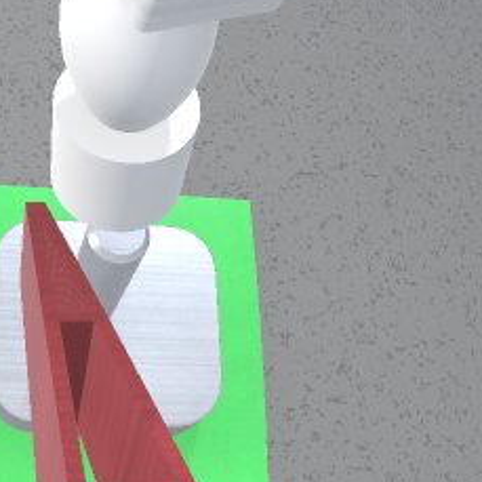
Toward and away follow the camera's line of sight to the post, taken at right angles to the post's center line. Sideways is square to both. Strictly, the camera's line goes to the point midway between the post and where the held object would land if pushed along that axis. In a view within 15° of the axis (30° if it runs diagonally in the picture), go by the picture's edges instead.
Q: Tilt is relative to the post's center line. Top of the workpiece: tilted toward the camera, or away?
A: Away

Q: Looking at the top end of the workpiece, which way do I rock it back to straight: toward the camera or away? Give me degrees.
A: Toward the camera, 3°

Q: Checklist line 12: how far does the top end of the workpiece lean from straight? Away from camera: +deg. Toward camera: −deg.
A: 3°

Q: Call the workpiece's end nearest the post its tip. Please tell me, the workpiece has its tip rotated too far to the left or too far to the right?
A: Too far to the right.

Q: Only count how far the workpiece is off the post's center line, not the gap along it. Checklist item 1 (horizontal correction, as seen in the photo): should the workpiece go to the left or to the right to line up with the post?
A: Right

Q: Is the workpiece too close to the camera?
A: Yes.
